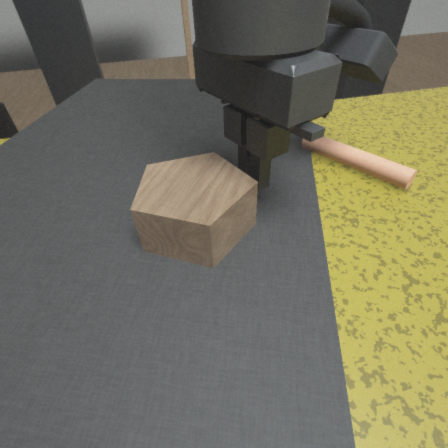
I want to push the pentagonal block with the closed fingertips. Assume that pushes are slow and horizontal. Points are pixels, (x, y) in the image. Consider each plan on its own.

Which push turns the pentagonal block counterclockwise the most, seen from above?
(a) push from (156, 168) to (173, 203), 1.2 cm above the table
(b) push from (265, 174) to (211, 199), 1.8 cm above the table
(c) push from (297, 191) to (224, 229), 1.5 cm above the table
(a)

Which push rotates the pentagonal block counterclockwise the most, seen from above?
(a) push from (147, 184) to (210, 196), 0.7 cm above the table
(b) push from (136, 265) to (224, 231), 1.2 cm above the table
(b)

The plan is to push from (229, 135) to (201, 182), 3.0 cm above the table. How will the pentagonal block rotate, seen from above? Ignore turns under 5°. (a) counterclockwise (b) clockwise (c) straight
c

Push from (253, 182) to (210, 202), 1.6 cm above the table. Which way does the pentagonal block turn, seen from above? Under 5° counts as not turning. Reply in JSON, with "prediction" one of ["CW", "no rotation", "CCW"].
{"prediction": "no rotation"}

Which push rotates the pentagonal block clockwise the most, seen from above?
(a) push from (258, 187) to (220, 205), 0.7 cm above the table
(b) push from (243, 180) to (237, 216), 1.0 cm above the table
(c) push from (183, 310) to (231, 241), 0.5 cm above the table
(b)

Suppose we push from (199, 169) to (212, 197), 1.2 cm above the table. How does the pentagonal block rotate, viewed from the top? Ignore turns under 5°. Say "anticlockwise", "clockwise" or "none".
clockwise

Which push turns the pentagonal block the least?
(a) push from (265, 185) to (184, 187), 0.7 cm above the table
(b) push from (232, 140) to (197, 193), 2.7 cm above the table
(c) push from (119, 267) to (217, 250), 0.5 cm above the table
(b)
